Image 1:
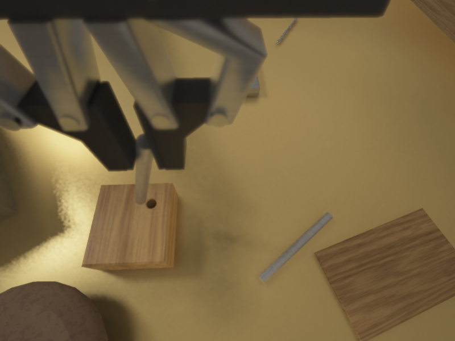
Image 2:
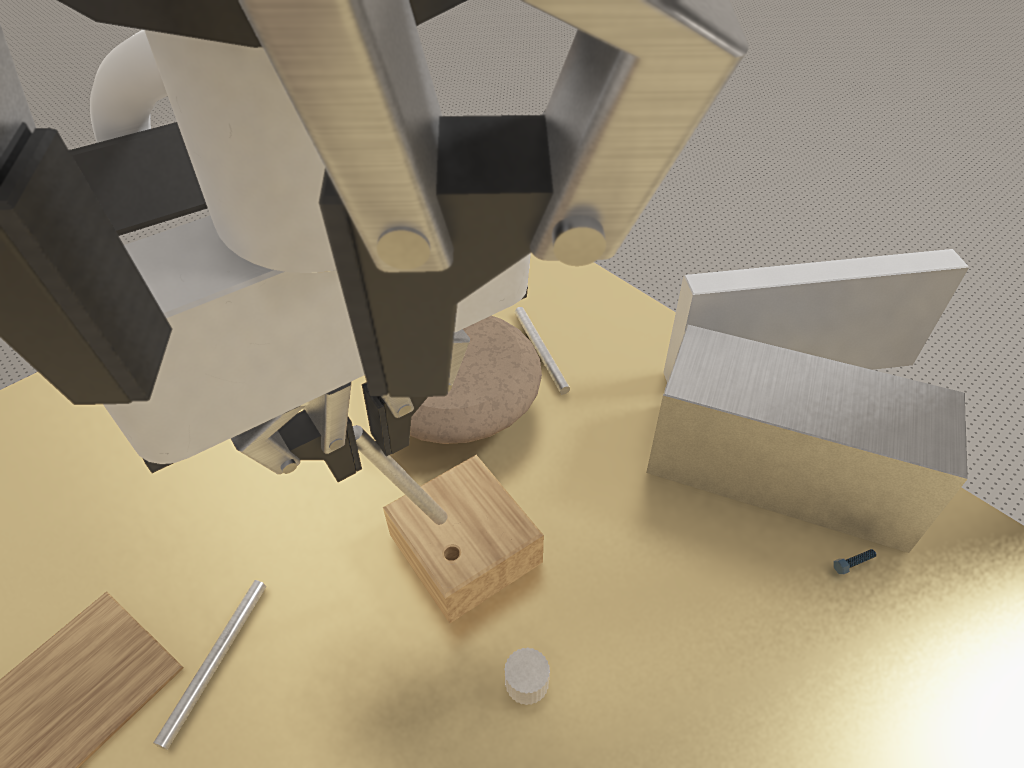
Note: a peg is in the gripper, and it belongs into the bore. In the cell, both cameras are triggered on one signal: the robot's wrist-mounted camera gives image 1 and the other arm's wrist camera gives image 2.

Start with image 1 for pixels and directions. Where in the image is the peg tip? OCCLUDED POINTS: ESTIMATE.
(140, 199)
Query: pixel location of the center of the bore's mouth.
(151, 203)
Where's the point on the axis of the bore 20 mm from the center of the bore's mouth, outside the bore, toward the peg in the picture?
(142, 192)
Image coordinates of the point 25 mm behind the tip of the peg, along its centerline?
(141, 185)
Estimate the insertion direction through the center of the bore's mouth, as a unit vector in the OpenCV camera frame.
[-0.01, 0.48, 0.88]
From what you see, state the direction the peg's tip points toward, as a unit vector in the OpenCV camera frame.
[-0.34, 0.40, 0.85]
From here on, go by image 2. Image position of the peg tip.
(440, 517)
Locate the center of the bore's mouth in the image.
(451, 552)
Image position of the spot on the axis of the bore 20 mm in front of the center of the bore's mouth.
(447, 527)
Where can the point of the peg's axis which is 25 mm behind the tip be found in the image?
(414, 491)
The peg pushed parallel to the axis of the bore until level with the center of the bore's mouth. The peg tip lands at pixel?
(444, 544)
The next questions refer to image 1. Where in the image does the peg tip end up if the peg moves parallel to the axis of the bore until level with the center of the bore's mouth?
(150, 210)
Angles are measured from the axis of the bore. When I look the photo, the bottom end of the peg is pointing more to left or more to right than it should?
left
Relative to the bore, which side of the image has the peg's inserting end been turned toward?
Left
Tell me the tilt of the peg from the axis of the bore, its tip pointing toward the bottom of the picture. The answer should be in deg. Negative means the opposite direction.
-4
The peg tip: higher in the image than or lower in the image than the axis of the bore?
Lower
